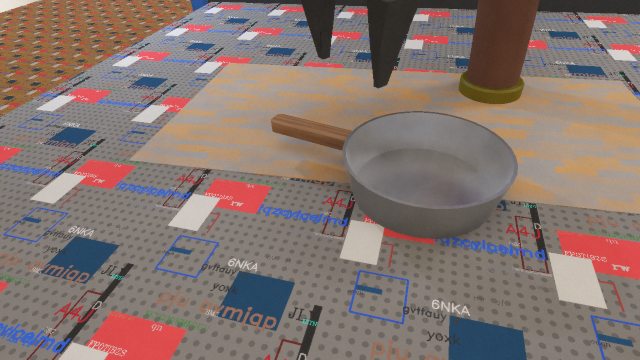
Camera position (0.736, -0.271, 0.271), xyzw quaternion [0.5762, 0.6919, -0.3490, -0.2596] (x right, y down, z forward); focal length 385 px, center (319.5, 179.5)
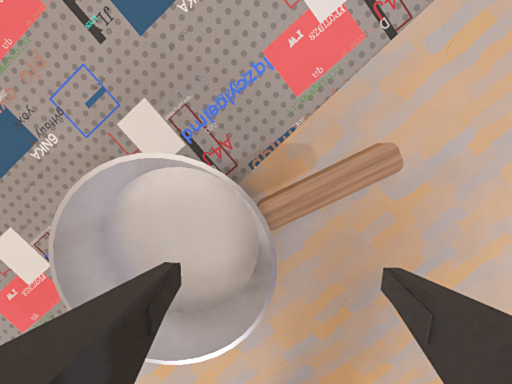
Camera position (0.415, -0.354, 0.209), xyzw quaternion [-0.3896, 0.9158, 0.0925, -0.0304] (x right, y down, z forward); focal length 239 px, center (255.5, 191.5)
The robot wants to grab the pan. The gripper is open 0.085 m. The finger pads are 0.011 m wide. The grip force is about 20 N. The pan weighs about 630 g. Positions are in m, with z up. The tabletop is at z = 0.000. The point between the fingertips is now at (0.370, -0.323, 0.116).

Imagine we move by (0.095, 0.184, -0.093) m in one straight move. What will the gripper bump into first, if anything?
The pan

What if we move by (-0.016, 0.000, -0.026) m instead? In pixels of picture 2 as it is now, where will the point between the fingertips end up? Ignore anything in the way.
(296, 269)

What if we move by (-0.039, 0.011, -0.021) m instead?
(310, 315)
